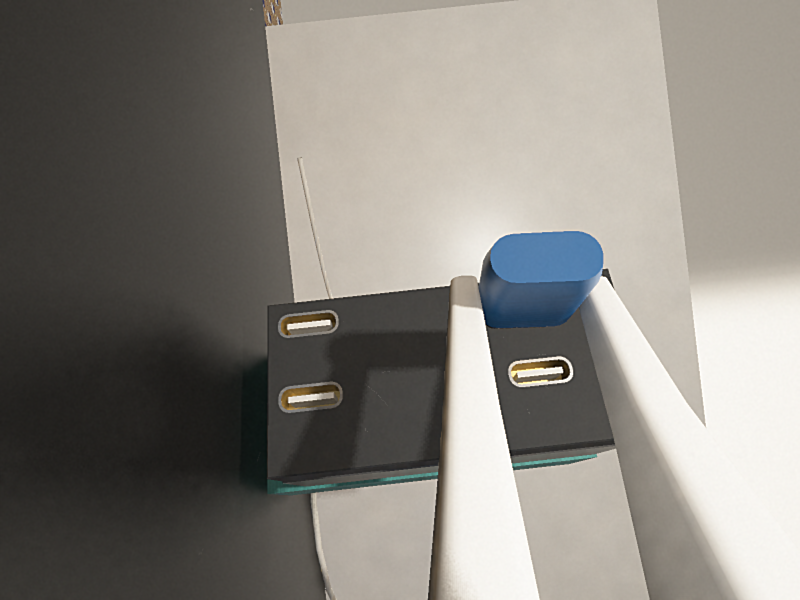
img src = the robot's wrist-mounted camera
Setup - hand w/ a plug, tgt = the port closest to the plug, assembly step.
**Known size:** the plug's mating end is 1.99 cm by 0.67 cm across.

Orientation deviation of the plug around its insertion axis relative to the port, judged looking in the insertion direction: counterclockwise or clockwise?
clockwise
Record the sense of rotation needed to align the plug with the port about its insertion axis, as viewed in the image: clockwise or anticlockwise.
anticlockwise
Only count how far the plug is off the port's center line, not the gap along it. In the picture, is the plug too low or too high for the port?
It's too high in the picture.
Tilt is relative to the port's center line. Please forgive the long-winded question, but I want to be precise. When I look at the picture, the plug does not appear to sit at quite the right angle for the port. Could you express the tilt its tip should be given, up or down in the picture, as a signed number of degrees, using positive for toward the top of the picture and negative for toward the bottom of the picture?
-3.5°
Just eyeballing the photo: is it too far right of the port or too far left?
It's too far left.
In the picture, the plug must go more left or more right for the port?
More right
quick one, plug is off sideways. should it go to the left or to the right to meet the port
to the right
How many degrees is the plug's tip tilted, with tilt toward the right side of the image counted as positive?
3.5°
